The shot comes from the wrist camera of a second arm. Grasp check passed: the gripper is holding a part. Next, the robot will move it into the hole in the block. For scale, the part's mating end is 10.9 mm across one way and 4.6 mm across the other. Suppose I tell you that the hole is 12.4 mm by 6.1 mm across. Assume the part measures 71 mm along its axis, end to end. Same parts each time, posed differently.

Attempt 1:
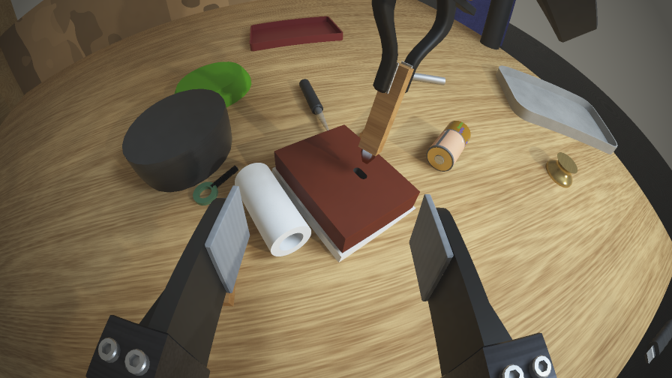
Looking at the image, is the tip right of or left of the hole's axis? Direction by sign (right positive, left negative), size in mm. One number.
1.6

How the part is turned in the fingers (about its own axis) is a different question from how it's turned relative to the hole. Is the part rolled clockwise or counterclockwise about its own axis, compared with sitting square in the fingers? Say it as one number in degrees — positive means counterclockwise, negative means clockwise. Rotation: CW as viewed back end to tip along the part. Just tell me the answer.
18

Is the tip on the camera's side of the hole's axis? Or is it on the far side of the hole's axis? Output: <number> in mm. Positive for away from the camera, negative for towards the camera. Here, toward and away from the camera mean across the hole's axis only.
-0.4

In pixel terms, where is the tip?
(364, 162)

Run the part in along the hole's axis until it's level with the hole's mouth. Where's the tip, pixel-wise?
(362, 174)

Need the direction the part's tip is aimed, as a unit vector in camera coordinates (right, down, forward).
[-0.25, 0.76, 0.60]

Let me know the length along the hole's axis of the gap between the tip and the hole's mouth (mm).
11.8 mm

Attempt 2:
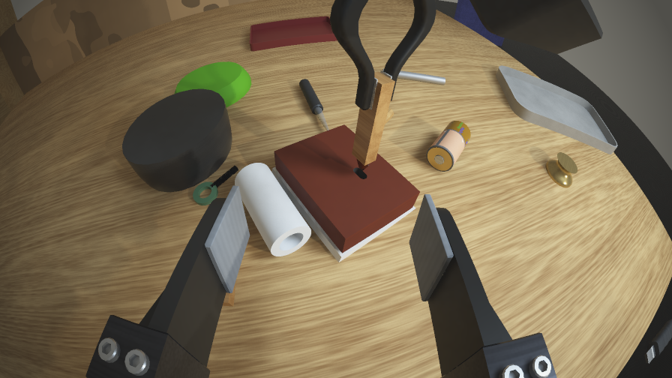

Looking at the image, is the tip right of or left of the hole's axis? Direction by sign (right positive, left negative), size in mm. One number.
0.0

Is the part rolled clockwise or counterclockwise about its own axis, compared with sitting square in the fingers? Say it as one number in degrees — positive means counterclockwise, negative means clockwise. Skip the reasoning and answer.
0

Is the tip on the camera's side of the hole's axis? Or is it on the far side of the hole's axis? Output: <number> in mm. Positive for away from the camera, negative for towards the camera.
0.0

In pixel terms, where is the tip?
(361, 168)

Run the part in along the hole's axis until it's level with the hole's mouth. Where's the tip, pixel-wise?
(360, 173)

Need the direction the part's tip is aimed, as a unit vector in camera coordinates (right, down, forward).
[-0.09, 0.65, 0.76]

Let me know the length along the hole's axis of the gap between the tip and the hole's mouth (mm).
4.9 mm

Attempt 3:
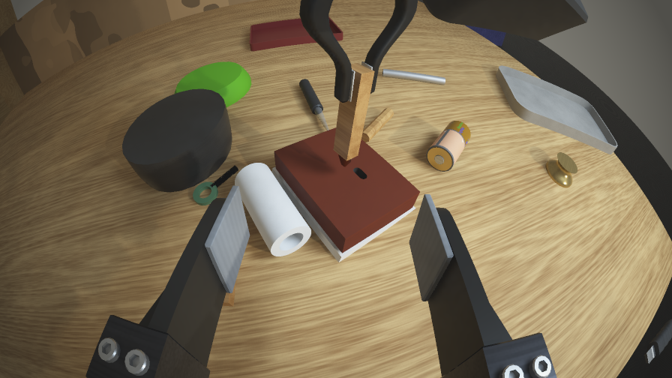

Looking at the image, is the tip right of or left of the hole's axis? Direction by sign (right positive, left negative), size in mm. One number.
-12.6

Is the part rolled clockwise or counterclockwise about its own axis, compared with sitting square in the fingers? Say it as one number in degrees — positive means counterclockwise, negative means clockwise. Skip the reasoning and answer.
4

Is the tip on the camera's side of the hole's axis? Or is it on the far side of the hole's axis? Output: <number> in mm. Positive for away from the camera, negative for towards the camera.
-3.4

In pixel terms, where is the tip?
(343, 165)

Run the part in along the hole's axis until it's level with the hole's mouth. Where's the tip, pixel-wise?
(342, 173)

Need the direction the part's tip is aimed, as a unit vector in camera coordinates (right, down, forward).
[-0.10, 0.69, 0.72]

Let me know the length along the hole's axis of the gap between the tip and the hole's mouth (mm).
8.3 mm

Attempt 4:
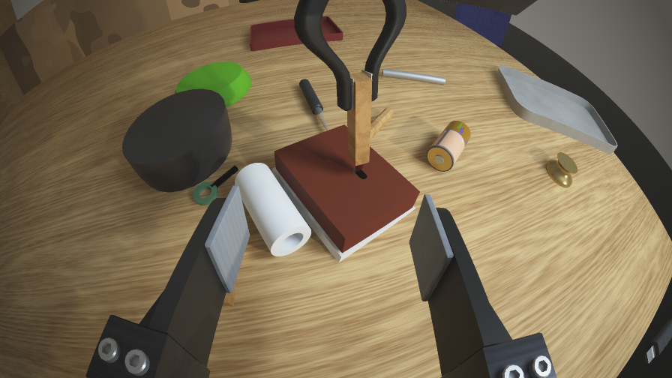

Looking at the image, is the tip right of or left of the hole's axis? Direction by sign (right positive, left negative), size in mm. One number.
-1.9

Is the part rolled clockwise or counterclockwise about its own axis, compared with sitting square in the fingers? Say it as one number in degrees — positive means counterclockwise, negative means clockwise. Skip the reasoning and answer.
-16

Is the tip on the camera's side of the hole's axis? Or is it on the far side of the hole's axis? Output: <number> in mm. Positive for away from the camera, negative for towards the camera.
0.6

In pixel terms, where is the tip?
(358, 170)

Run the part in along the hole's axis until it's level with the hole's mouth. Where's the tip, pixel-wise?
(357, 172)

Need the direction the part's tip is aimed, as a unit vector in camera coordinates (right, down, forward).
[0.04, 0.70, 0.71]

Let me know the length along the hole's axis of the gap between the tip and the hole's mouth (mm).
2.1 mm

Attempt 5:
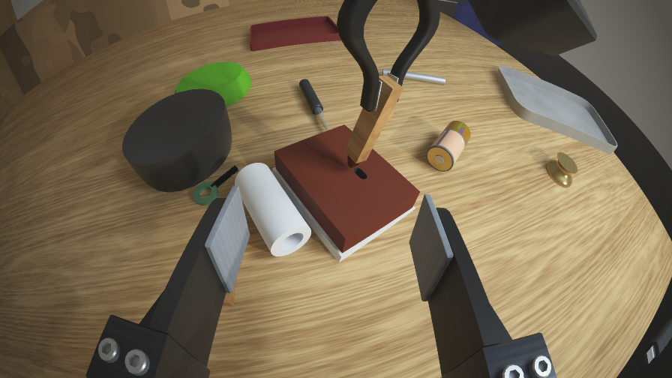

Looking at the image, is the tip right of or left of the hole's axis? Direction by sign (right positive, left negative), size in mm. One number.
-8.2

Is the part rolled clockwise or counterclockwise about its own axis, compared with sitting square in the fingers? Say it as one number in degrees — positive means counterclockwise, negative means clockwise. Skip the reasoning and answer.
-1

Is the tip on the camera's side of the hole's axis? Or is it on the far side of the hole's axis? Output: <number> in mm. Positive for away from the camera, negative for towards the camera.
2.3

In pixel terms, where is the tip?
(350, 166)

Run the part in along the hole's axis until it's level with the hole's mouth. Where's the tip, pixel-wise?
(349, 168)

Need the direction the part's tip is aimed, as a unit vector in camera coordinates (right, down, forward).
[-0.29, 0.62, 0.73]

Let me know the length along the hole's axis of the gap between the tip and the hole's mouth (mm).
3.0 mm

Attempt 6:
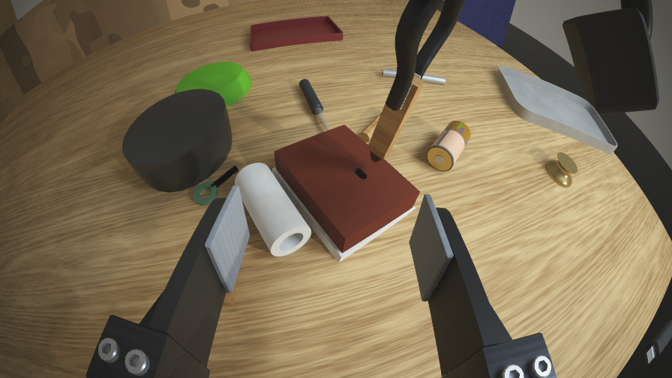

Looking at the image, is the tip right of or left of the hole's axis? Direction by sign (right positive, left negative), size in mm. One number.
7.4

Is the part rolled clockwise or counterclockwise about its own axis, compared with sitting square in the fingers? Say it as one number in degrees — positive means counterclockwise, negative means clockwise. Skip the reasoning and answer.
0

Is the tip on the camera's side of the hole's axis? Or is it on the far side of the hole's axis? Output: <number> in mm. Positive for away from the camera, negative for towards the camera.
6.8

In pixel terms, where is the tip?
(373, 160)

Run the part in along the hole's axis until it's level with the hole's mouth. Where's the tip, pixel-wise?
(371, 169)

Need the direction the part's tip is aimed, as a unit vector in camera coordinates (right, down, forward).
[-0.19, 0.56, 0.81]

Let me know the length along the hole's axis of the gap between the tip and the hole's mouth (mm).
8.9 mm

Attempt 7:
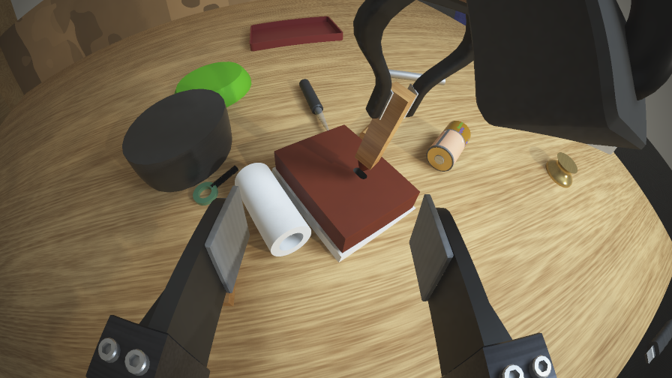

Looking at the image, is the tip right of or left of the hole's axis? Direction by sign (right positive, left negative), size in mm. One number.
0.3

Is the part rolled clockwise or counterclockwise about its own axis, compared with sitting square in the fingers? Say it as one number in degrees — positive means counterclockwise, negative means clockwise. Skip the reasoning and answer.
32

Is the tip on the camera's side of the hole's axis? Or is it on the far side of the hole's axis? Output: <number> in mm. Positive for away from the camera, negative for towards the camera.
-1.9

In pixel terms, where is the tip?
(361, 168)

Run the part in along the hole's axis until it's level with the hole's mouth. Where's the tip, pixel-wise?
(360, 175)

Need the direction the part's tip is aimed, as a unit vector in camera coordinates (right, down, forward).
[-0.22, 0.51, 0.83]

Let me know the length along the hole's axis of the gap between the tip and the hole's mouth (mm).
6.4 mm
